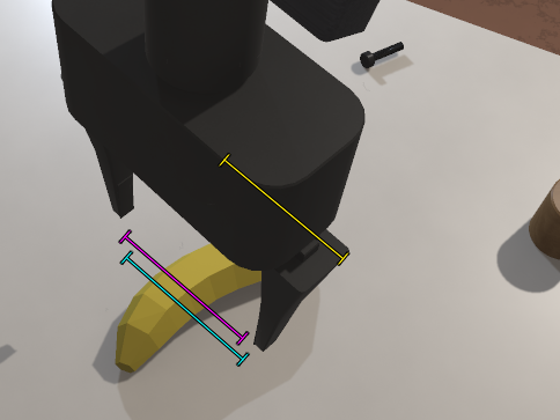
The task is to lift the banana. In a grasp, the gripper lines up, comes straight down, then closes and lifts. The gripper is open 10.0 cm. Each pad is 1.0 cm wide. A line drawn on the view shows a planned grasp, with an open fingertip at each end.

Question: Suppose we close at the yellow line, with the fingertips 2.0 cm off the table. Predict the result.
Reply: The fingers miss it, and close on air.
